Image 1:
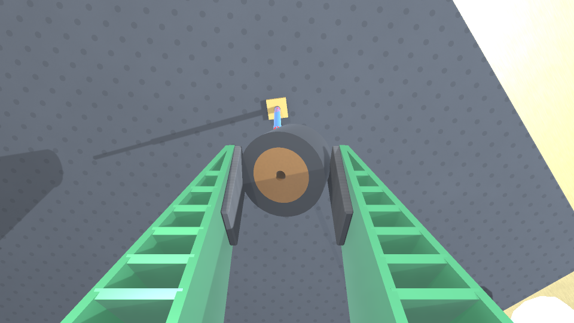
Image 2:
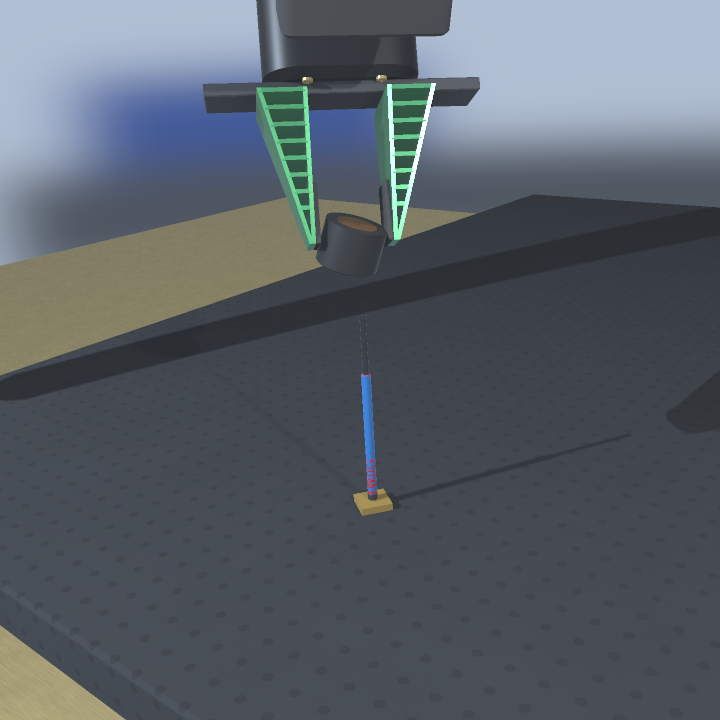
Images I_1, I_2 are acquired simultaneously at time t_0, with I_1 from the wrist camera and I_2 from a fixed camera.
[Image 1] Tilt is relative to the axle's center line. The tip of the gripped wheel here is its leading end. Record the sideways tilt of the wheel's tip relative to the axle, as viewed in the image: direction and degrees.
Right, 17°
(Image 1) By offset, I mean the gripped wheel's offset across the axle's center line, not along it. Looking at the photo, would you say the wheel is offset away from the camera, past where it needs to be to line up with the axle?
No
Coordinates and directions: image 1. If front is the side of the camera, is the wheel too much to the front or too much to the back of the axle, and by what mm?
Too much to the front, 1.9 mm.
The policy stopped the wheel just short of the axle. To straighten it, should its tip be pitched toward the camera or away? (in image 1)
Its tip should be pitched toward the camera.
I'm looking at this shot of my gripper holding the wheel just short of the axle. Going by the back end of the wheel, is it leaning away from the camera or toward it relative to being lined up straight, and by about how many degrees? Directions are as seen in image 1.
Toward the camera, 8°
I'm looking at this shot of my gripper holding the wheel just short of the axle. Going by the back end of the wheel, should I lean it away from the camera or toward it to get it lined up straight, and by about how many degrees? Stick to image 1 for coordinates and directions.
Away from the camera, 8°
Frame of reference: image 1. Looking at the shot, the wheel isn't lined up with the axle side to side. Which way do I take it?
Left
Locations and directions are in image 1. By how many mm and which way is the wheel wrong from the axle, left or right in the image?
7.4 mm right
